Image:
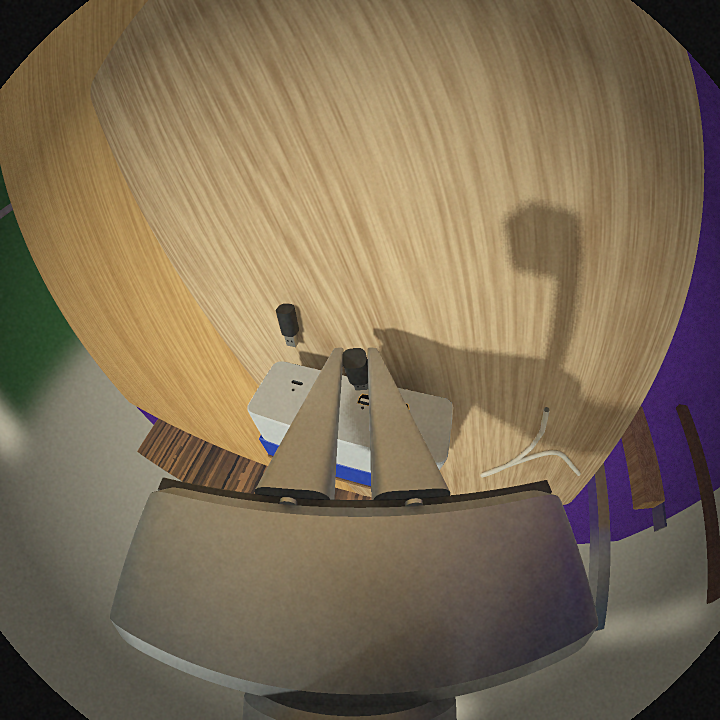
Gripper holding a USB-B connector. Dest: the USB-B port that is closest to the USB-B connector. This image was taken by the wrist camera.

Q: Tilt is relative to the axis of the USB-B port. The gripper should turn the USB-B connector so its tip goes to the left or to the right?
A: So the tip goes to the left.

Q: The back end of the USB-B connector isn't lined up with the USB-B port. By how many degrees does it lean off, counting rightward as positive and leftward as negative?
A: -7°

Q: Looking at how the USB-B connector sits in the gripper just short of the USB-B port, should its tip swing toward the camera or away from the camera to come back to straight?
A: Its tip should swing 14° toward the camera.

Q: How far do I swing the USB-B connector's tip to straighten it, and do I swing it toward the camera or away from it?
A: 14°, toward the camera

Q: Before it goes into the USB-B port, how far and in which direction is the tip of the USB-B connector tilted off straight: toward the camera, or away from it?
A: 14° away from the camera

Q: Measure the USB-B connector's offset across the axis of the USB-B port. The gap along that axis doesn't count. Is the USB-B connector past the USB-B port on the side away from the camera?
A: Yes

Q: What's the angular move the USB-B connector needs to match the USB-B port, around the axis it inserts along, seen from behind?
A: 17 degrees clockwise

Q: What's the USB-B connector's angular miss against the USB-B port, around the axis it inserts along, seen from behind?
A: 17 degrees counterclockwise

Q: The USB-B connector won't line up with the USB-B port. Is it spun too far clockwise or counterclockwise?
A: It's spun 17° too far counterclockwise.

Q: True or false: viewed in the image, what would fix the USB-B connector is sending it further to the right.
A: True

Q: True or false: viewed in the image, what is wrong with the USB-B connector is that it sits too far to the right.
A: False
